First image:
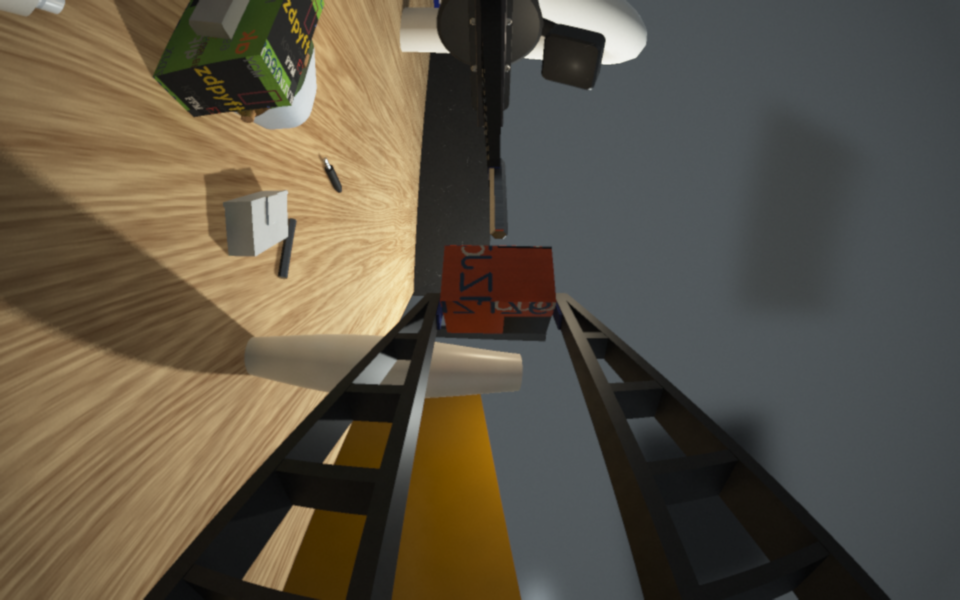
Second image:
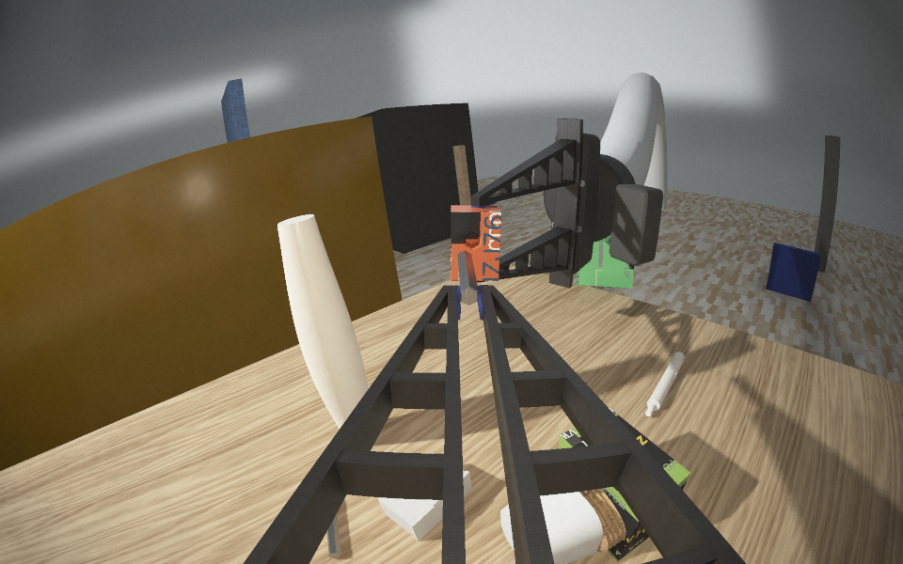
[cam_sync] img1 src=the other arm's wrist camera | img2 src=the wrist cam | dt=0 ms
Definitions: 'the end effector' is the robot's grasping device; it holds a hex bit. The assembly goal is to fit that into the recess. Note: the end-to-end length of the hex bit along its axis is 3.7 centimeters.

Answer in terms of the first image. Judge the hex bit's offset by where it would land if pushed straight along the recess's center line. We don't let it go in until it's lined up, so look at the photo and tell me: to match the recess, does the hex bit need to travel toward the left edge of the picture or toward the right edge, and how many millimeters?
Toward the right edge, 2.4 mm

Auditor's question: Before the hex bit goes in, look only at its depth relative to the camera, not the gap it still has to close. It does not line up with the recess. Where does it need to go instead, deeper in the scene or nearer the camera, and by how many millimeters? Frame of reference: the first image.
Nearer the camera, 4.0 mm
